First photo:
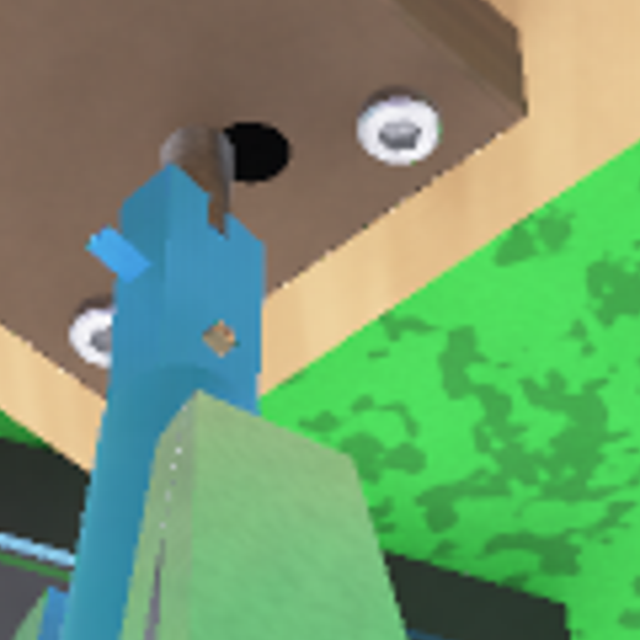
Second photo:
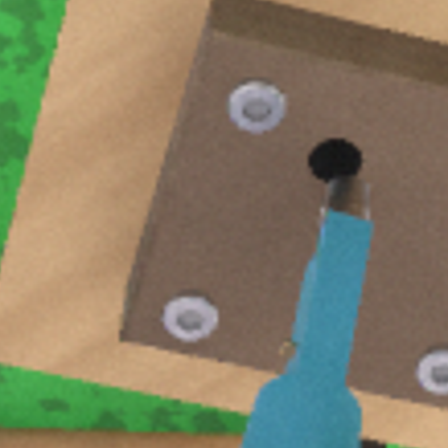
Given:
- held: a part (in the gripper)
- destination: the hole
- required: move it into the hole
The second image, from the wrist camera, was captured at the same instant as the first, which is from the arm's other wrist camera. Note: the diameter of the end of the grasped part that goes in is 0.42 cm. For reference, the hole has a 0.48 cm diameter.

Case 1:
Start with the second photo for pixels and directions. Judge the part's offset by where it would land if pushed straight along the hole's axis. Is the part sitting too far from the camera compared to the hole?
Yes

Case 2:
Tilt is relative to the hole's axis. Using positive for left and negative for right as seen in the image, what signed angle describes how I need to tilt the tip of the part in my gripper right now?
9°

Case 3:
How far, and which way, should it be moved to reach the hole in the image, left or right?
1 mm left

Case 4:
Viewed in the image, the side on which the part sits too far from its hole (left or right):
Right

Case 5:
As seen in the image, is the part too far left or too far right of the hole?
Too far right

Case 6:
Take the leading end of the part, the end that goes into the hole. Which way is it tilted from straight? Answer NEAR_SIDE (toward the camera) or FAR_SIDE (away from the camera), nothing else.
NEAR_SIDE

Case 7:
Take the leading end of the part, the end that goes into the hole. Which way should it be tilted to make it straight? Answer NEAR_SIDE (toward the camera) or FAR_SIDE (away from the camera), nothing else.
FAR_SIDE
